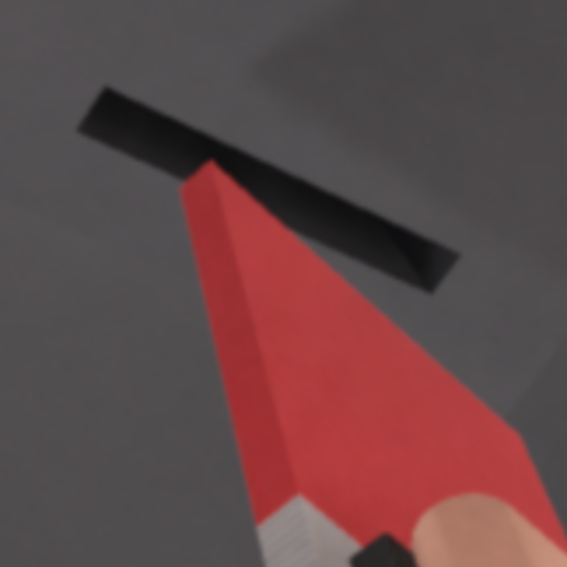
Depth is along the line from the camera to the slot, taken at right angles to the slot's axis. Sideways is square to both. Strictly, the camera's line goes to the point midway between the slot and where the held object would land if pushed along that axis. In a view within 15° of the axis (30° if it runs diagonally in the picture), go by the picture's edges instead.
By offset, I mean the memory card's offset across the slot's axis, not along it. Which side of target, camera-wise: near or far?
Far.

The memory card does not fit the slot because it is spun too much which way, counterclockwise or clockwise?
clockwise

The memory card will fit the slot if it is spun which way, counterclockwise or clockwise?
counterclockwise

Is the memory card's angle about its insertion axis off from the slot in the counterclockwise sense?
No.

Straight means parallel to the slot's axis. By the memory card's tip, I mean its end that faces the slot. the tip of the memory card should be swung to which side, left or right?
left

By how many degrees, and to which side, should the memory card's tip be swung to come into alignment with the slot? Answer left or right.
8 degrees, left

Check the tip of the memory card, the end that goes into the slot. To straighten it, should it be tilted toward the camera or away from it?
Toward the camera

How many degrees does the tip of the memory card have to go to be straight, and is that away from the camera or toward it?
6°, toward the camera
